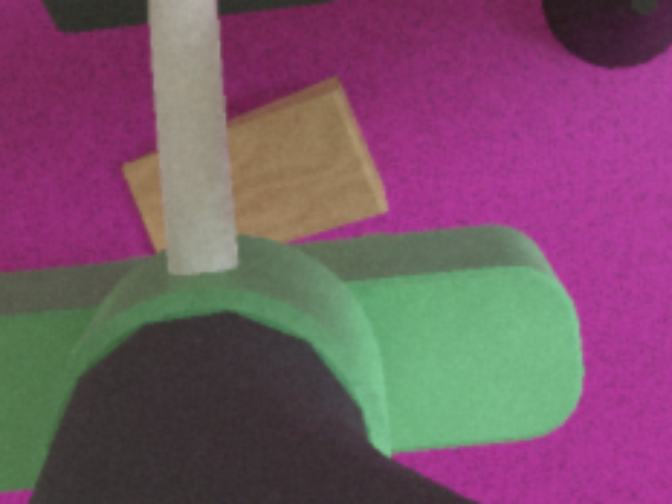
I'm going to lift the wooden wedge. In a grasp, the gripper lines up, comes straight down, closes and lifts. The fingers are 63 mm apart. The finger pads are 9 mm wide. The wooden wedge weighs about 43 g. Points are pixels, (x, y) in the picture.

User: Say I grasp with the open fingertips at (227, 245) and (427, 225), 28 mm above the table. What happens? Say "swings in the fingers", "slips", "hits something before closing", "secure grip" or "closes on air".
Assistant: slips
